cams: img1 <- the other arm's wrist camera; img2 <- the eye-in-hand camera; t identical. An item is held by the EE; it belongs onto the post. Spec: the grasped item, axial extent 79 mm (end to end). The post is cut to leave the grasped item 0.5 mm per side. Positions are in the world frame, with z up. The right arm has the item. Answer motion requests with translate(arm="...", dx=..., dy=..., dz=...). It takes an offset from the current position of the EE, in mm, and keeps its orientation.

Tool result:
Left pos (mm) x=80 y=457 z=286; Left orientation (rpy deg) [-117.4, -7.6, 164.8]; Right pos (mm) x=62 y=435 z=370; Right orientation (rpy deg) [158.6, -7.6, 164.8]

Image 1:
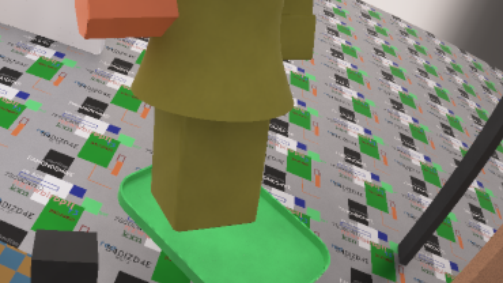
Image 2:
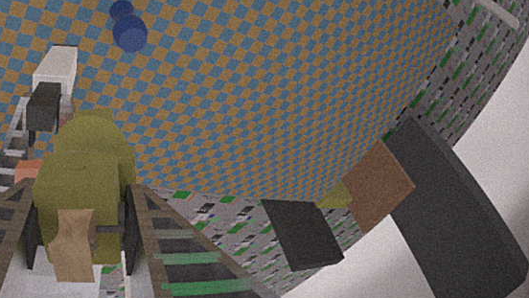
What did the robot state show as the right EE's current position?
x=62 y=435 z=370
